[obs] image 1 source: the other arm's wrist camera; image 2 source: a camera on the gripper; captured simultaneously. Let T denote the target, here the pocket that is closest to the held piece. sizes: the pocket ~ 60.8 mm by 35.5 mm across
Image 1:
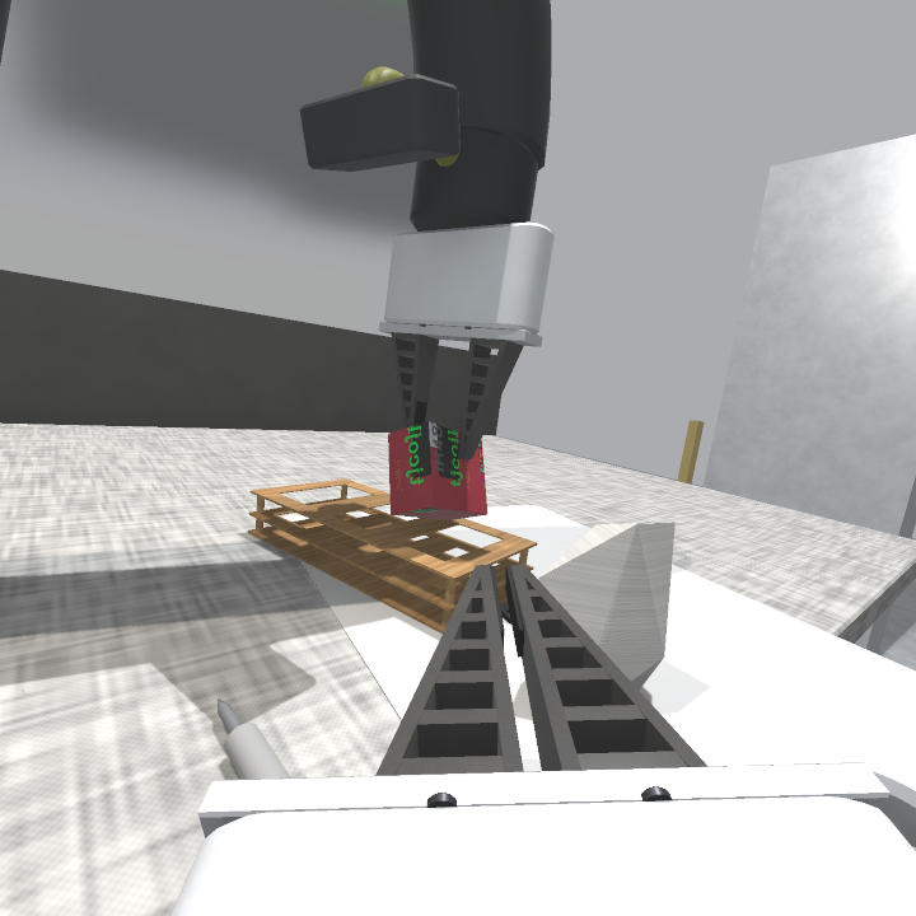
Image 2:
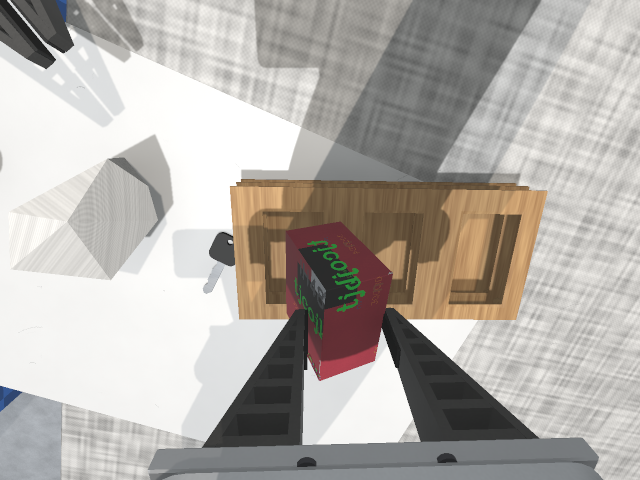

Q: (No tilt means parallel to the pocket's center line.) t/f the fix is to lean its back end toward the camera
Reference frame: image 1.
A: true

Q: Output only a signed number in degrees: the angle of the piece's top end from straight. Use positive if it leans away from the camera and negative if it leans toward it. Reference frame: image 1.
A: 23.9

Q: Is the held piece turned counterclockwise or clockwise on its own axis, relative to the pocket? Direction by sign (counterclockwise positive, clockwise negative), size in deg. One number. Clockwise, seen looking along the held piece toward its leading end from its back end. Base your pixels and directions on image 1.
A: +1.2

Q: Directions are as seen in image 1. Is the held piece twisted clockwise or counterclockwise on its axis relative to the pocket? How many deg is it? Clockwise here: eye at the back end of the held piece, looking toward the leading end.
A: Counterclockwise, 1.2 degrees

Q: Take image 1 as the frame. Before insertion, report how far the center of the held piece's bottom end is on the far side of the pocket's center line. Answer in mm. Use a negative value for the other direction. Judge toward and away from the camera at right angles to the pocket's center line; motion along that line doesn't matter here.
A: +6.7

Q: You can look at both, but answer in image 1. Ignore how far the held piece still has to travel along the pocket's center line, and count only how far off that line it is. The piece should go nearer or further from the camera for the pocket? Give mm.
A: Nearer, 6.7 mm.

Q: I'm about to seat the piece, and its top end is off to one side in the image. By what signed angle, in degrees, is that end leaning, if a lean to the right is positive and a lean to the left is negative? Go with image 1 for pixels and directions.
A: -10.4°

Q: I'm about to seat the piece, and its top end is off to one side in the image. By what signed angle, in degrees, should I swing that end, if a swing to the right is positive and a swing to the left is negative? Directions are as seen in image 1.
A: 10.4°
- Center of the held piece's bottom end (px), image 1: (441, 514)
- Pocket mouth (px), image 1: (453, 539)
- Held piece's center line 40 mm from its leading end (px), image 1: (437, 451)
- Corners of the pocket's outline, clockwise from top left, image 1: (396, 540), (460, 522), (504, 537), (444, 559)
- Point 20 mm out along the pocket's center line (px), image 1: (457, 507)
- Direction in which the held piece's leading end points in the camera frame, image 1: [0.07, 0.97, -0.24]
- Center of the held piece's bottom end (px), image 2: (311, 269)
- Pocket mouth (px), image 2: (293, 260)
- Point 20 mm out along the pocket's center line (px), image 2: (291, 274)
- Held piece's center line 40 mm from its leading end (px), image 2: (344, 316)
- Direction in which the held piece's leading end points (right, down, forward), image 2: [-0.40, -0.49, 0.77]
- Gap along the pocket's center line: 12.3 mm
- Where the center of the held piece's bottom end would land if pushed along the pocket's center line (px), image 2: (311, 260)
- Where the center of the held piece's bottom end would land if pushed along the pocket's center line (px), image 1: (439, 533)

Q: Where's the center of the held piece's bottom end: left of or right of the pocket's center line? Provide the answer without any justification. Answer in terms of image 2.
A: Right

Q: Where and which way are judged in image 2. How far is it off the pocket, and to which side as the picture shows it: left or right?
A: 11.2 mm to the right
